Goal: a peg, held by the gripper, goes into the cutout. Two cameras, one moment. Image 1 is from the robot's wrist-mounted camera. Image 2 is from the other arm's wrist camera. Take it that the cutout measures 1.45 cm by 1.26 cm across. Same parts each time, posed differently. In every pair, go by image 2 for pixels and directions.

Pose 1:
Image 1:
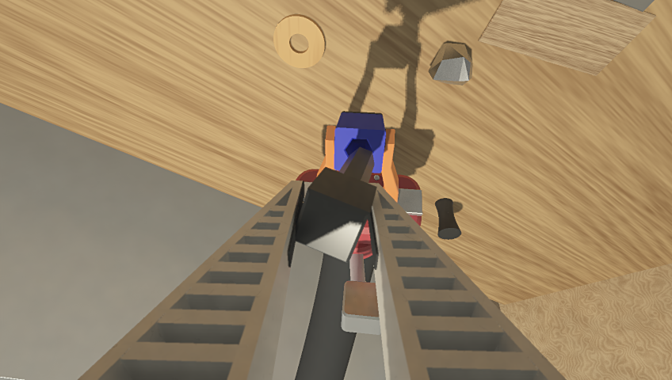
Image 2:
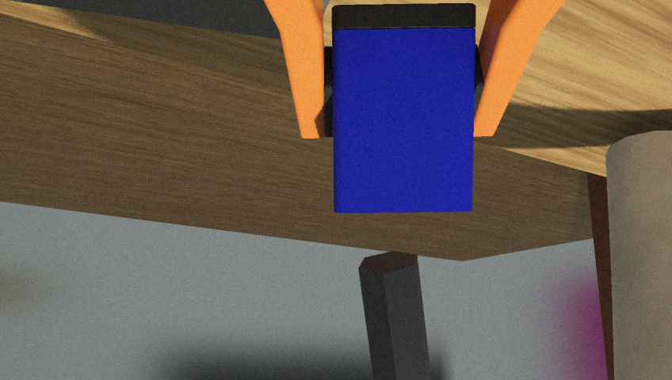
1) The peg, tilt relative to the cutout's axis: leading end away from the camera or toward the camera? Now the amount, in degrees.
toward, 5°
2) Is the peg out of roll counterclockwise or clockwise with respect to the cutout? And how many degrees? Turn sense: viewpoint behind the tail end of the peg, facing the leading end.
clockwise, 16°
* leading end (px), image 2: (388, 261)
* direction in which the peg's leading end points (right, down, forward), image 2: [-0.14, -0.97, -0.21]
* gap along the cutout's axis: 12.3 mm

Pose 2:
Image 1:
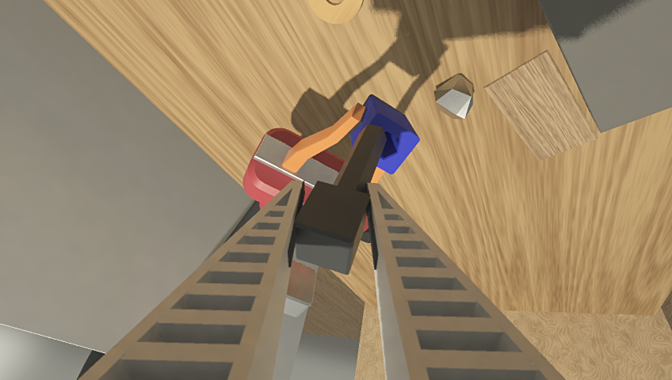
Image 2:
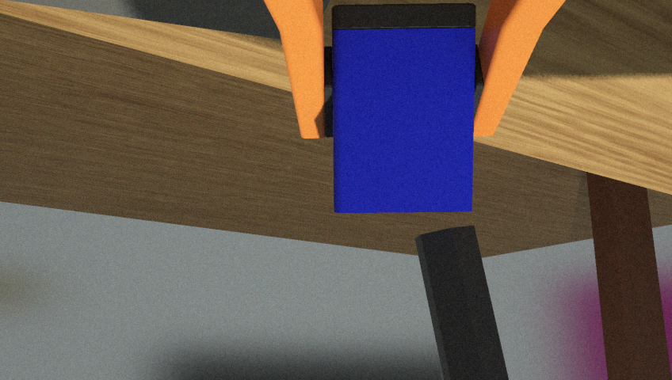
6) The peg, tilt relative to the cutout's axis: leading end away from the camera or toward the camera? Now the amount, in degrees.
away, 17°
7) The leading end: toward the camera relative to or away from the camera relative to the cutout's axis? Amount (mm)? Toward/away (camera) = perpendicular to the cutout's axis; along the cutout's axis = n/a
away, 4.1 mm
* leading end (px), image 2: (443, 232)
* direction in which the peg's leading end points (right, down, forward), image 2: [-0.18, -0.97, 0.19]
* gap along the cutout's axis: 6.8 mm
